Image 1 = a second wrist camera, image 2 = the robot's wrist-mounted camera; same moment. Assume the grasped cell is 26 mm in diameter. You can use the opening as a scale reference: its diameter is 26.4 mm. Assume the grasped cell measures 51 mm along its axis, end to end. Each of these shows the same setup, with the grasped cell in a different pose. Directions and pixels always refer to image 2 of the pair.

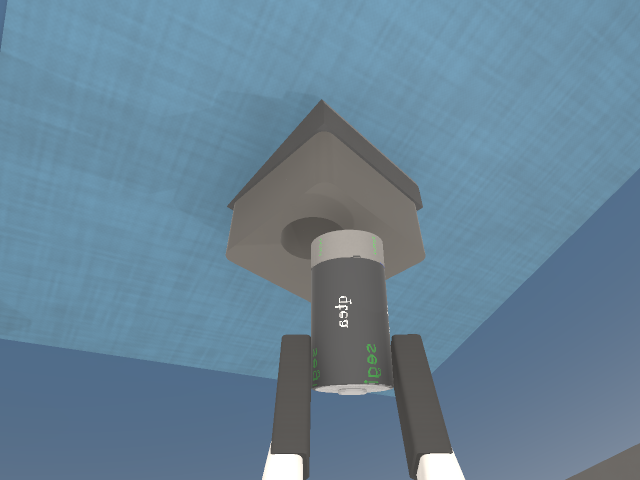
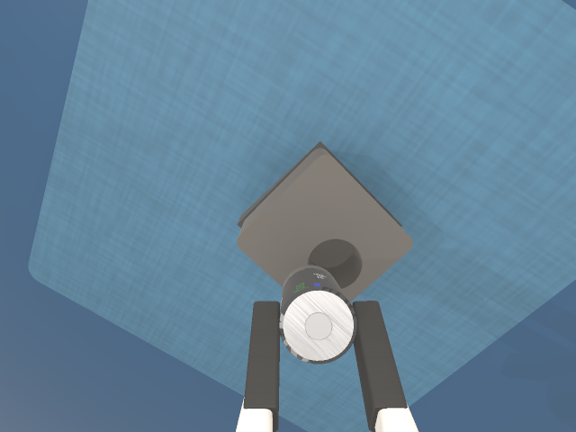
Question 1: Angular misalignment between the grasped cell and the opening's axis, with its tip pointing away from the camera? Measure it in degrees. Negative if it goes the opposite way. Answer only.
+15
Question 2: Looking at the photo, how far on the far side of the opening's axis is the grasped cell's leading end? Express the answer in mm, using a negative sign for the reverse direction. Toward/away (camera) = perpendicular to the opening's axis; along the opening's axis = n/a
+6.7

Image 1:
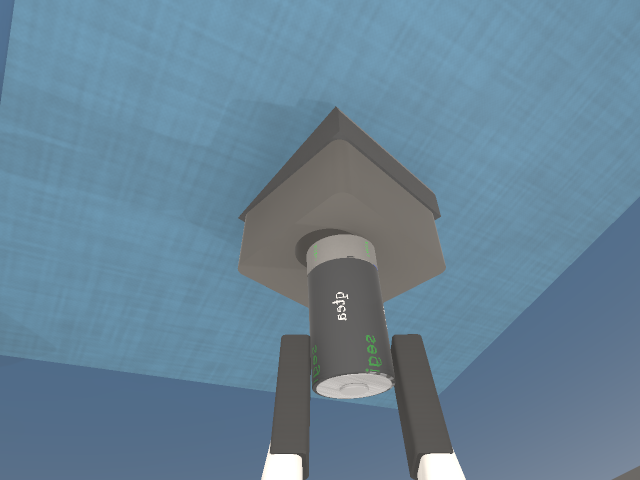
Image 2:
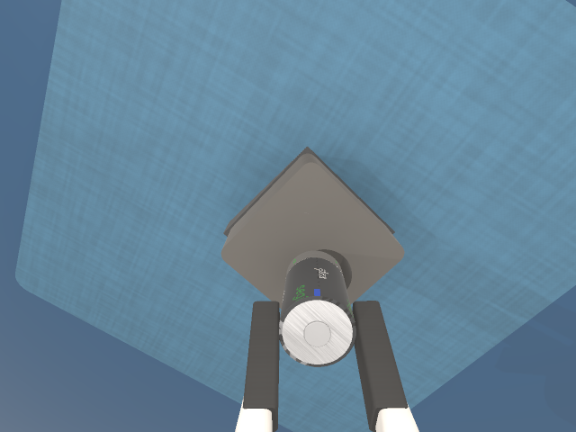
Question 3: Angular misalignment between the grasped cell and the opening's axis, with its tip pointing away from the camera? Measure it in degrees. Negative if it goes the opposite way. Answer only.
+5
